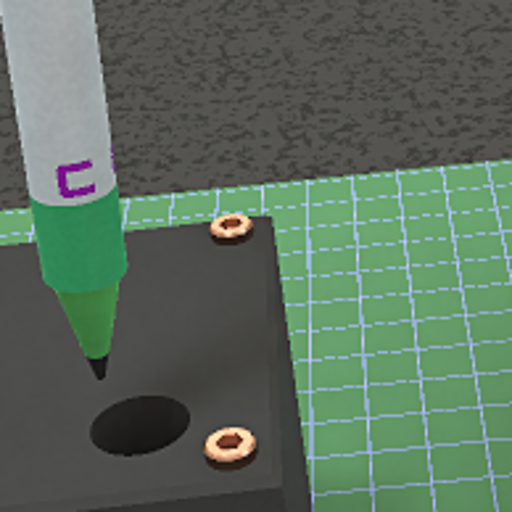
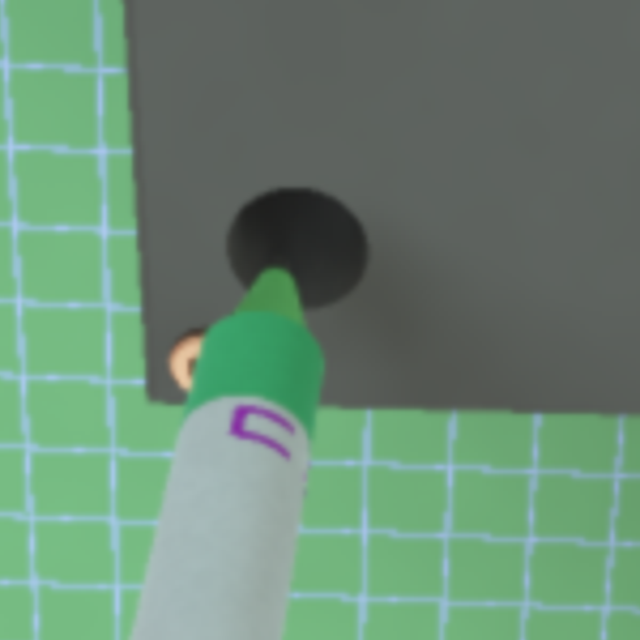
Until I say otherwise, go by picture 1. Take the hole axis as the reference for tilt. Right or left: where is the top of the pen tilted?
right
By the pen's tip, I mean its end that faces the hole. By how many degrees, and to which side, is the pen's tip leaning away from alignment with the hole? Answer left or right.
3 degrees, left
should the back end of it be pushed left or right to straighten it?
left
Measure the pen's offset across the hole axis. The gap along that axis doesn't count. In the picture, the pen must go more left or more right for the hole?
More right
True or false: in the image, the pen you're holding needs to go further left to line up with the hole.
False
